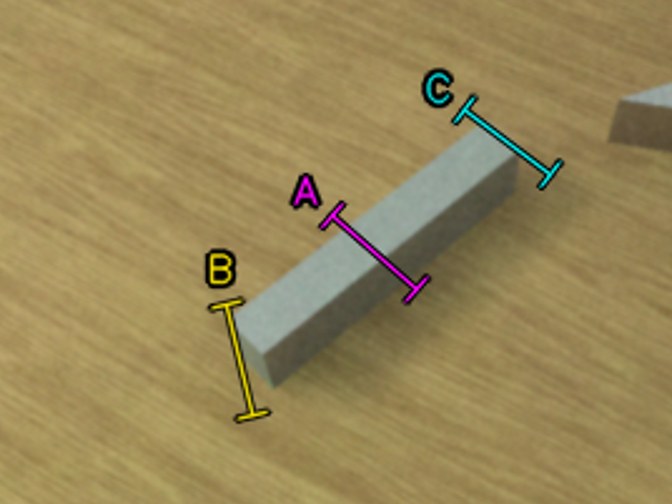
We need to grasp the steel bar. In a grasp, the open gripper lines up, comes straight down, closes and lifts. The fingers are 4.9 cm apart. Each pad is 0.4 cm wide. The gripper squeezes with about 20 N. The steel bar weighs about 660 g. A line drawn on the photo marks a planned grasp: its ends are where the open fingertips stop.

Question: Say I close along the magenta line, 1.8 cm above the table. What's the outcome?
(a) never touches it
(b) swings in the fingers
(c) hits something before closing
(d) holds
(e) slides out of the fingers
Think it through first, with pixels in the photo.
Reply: Open fingertips: (332, 215) and (416, 289)
Way in: clear.
The fingers overlap it by 1.3 cm from their tips.
Width at the pads: 2.0 cm
Once gripped, the pads press on it head-on.
Weight: about 660 g
Center of mass: (381, 251), 0.3 cm horizontally from the middle of where it's gripped
The pads can hold that.
Answer: d
